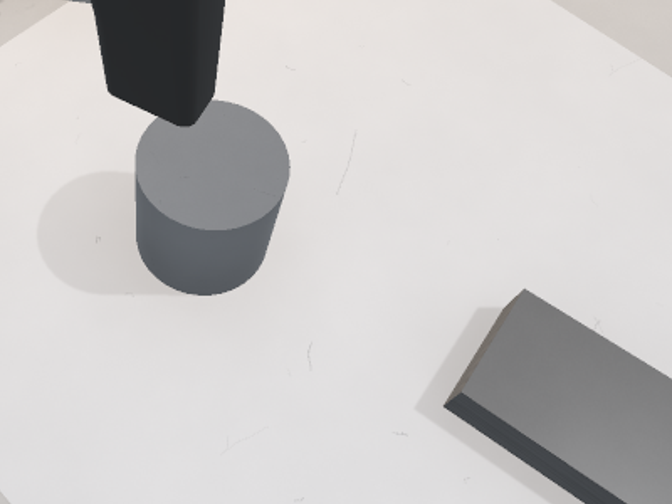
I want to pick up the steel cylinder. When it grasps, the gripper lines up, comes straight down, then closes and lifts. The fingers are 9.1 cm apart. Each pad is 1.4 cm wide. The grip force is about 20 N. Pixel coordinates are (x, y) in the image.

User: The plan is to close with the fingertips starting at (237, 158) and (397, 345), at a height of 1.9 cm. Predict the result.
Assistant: A finger hits the steel cylinder on the way in.
